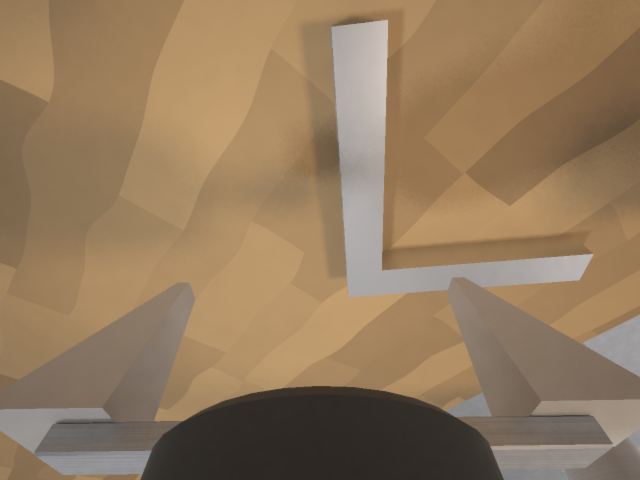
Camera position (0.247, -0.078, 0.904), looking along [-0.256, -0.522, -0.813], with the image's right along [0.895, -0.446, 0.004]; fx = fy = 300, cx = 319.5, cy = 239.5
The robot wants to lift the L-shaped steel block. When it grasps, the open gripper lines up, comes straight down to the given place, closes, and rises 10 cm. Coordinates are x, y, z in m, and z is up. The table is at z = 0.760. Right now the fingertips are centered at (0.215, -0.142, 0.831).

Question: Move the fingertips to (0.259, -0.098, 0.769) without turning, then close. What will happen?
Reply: It swings in the fingers, since they grip too far from its center of mass.
